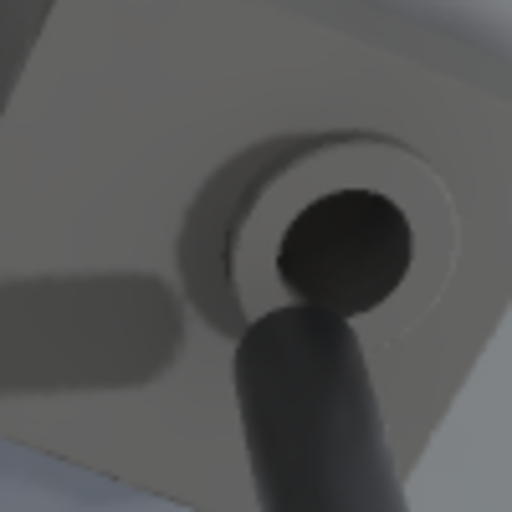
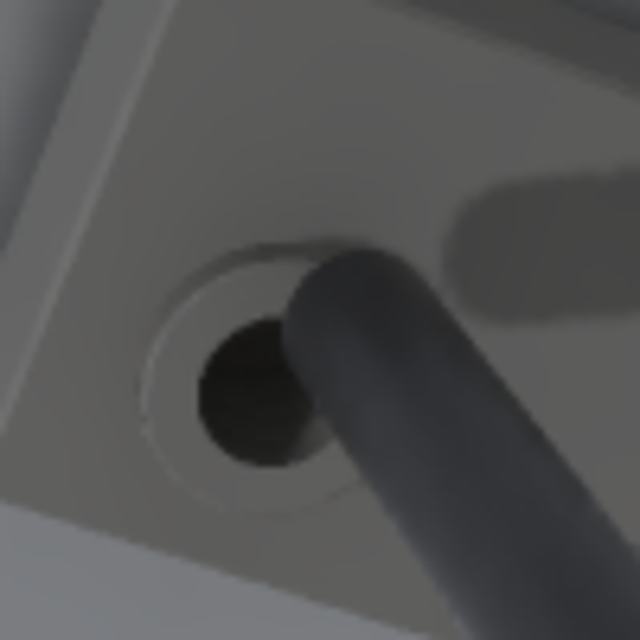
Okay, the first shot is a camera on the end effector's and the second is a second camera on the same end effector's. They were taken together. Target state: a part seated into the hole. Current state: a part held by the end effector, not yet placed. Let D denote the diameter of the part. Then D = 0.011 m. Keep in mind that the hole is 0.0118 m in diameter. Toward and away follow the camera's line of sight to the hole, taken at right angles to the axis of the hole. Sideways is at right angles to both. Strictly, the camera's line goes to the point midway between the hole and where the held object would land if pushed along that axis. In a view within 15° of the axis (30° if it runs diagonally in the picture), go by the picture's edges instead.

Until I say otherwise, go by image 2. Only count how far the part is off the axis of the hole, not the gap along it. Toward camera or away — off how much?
5.0 mm toward the camera.
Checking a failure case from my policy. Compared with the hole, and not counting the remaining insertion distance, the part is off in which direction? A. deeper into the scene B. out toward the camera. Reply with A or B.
B
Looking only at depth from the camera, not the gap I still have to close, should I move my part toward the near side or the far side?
Toward the far side.
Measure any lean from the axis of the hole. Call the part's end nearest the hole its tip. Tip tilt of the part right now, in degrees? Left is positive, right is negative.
+4.4°
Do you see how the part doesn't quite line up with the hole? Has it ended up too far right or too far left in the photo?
It's ended up too far right.
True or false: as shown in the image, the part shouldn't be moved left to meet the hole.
False
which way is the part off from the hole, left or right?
right
